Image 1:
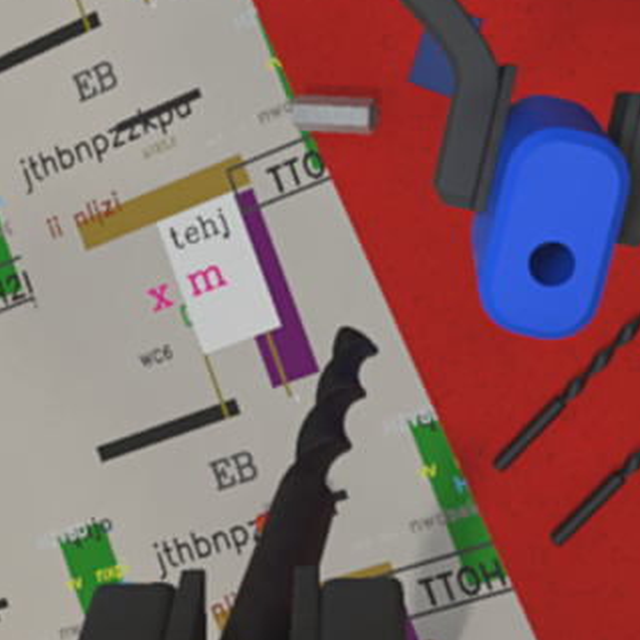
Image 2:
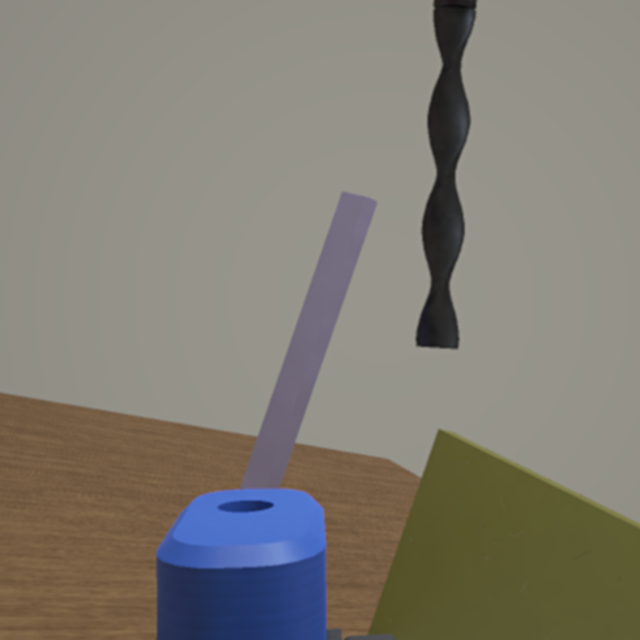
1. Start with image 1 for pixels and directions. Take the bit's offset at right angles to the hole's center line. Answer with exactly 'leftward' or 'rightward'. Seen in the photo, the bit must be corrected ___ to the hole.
rightward
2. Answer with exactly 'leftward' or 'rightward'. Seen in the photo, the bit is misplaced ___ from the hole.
leftward
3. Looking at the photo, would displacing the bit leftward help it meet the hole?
No
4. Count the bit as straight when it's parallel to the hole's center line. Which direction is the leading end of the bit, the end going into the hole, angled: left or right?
right
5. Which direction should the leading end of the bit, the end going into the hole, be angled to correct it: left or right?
left
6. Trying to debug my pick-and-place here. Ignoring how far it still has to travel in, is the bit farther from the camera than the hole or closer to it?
Farther
